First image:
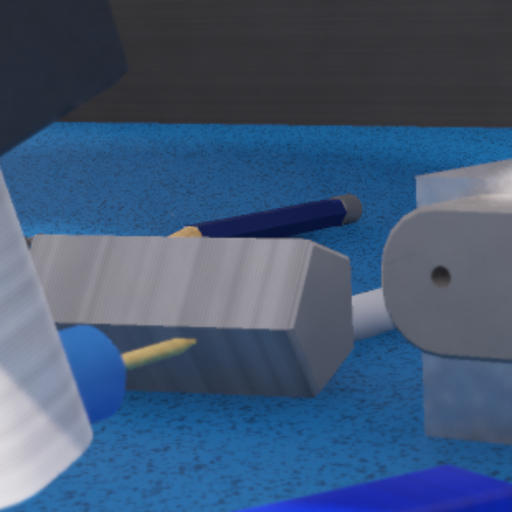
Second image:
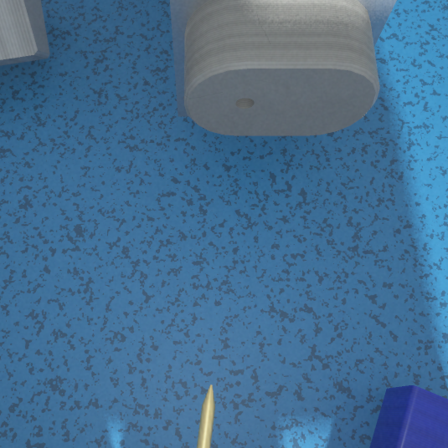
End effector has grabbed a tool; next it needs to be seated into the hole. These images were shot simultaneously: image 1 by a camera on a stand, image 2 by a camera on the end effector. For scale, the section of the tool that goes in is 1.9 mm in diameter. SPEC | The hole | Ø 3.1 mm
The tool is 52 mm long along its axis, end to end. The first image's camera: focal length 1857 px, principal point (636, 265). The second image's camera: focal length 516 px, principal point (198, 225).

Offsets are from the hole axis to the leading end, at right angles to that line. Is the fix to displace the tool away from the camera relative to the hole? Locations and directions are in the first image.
No
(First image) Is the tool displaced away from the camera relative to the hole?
Yes
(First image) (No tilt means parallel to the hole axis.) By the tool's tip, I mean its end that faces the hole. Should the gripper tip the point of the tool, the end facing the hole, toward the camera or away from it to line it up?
Away from it
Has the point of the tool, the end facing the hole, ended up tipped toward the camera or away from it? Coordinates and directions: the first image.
Toward the camera
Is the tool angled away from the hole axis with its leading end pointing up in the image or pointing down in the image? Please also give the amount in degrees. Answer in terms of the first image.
Up, 1°
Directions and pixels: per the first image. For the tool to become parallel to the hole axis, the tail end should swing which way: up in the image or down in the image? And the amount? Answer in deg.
Up, 1°
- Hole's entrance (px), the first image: (440, 277)
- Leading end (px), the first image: (195, 340)
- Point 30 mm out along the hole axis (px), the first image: (312, 312)
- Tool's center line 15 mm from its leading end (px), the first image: (95, 371)
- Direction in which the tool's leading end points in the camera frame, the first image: [0.55, -0.19, 0.82]
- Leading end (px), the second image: (211, 384)
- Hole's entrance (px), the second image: (244, 103)
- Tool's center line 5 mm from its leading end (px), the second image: (206, 422)
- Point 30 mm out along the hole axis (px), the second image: (251, 278)
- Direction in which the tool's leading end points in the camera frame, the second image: [0.13, -0.95, 0.29]
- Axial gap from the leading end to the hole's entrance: 45.0 mm
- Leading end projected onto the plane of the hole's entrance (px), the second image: (209, 107)
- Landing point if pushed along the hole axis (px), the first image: (404, 283)
